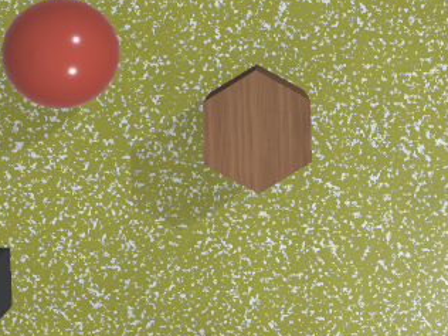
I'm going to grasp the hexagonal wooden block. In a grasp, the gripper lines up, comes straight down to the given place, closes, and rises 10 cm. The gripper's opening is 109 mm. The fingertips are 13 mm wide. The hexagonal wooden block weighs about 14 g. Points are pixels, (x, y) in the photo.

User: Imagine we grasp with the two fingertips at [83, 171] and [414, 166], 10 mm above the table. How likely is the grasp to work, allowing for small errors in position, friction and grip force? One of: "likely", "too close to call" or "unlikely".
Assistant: too close to call
